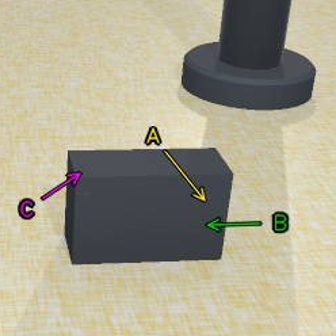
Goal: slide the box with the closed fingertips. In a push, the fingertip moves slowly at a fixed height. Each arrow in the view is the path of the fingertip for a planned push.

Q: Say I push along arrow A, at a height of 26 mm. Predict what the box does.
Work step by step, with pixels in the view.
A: The push goes from (165, 151) to (204, 200).
In the view, it goes mostly down.
The center of mass is at (144, 205). Projected to the push's height, it's at (145, 196).
The push's line passes right of the center of mass.
Pushing down, right of the center of mass, turns it clockwise.
Answer: It slides, and turns clockwise by about 35° (seen from above).
